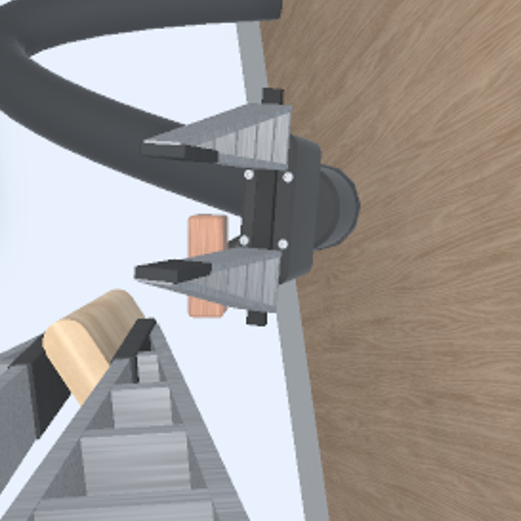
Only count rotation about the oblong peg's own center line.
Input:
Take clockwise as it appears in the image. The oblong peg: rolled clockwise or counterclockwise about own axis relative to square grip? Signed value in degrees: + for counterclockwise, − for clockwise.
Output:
28

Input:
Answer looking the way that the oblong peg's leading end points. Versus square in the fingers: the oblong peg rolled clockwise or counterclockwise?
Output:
Counterclockwise

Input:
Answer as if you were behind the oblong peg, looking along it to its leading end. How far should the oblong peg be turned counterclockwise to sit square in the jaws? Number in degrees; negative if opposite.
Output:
-28
